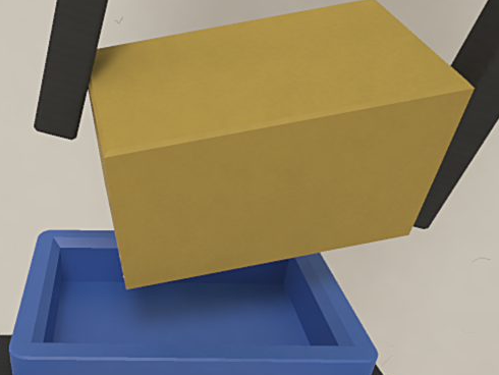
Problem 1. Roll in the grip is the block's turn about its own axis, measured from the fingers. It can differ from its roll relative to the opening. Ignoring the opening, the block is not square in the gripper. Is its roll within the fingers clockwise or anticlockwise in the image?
Anticlockwise
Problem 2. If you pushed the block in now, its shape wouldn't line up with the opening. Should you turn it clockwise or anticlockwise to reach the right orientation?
Turn it clockwise.
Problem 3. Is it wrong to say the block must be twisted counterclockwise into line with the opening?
Yes
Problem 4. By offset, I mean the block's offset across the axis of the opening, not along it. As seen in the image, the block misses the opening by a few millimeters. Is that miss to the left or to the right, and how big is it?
To the right, 10.4 mm
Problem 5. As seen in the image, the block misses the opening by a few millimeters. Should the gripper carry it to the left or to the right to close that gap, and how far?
To the left, 10.4 mm
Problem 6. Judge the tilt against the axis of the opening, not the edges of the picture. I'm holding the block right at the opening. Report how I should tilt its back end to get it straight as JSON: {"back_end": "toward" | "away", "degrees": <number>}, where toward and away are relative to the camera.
{"back_end": "away", "degrees": 17}
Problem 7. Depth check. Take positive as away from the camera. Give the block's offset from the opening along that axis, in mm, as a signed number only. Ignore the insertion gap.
+2.7
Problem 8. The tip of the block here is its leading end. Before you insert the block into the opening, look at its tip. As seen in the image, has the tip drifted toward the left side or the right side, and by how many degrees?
The right side, 4 degrees
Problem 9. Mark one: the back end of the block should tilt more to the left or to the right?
right
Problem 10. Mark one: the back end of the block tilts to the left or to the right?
left
